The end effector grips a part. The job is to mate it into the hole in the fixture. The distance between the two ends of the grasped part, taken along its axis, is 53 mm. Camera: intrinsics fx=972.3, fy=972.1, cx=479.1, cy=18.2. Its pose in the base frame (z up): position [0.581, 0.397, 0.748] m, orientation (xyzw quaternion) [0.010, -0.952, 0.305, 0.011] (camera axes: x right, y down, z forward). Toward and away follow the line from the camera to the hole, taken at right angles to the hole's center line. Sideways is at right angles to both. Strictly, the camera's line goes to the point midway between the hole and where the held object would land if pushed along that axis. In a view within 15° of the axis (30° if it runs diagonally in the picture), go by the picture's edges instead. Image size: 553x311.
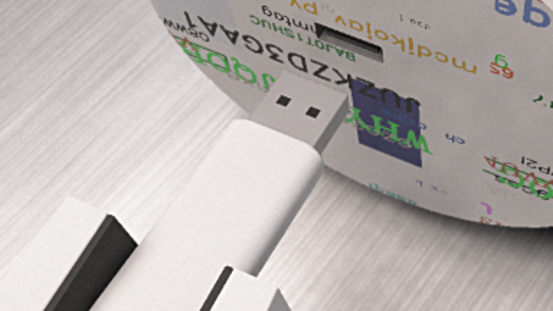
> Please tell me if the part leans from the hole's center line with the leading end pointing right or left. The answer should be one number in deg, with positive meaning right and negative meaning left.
+3

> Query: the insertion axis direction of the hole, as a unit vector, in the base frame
[-0.38, -0.93, 0.00]

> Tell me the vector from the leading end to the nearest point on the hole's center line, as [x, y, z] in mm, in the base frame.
[-1.9, 0.8, 4.0]

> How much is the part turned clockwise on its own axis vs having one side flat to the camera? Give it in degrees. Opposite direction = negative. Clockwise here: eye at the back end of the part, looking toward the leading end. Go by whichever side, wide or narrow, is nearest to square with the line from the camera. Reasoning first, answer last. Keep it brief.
Across its leading end, its midline runs from (284, 77) to (349, 102)
Square to the camera, that would run from (286, 69) to (347, 110)
So it's rolled about 24° counterclockwise
=> -24

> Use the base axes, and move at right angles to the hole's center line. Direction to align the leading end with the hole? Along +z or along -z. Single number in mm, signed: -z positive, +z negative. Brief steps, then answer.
Move right ≈ 0.5 mm, along [-0.86, 0.35, -0.36]
Move to the far side ≈ -4.5 mm, along [0.33, -0.14, -0.93]
z: 0.5 × -0.36 + -4.5 × -0.93 = 4.0 mm
=> -4.0

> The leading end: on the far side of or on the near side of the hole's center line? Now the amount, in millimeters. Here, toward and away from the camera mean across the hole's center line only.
Far side, 4.5 mm

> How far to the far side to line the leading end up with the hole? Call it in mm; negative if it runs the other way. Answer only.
-4.5

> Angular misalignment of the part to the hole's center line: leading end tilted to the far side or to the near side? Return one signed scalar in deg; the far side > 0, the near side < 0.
+7

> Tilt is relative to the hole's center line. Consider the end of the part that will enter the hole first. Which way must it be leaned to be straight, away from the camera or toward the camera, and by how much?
Toward the camera, 7°
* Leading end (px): (316, 90)
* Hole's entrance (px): (348, 42)
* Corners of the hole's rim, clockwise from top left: (313, 21), (382, 47), (383, 63), (316, 38)
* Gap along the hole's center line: 8.1 mm
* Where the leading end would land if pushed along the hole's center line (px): (340, 52)
